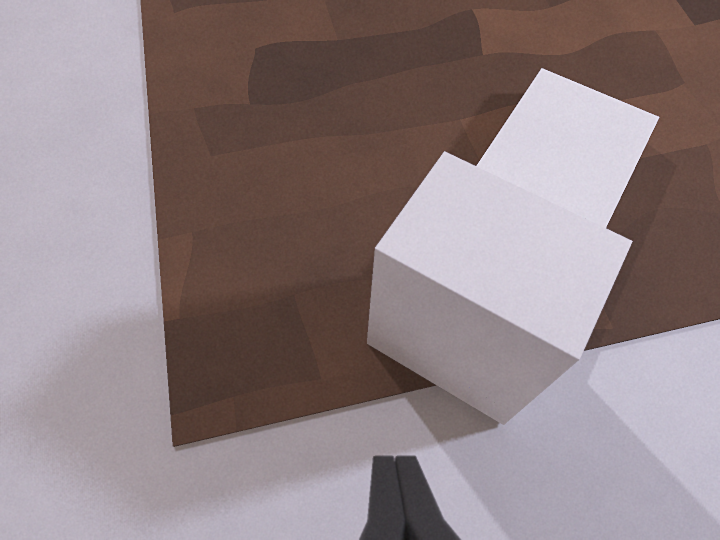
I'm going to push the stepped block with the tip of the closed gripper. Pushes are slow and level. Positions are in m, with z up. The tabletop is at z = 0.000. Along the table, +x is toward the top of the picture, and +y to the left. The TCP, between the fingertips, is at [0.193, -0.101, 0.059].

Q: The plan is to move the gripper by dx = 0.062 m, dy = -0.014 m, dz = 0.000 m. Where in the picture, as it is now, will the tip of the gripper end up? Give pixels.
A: [439, 245]

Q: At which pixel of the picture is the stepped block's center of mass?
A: [507, 249]

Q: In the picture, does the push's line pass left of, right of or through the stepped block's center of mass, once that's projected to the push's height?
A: Left of it

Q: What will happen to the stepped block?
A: It slides, and turns clockwise by about 10° (seen from above).

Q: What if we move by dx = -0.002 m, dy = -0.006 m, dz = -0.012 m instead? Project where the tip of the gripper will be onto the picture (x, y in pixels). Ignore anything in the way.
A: [416, 505]

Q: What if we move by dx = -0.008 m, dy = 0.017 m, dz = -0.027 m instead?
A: [319, 536]

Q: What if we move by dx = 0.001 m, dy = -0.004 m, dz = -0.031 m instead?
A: [401, 500]

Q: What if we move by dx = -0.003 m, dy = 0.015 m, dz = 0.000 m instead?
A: [322, 504]

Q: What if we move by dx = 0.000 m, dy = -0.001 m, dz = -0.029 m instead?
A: [388, 503]

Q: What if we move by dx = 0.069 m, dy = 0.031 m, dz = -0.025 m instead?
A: [284, 267]
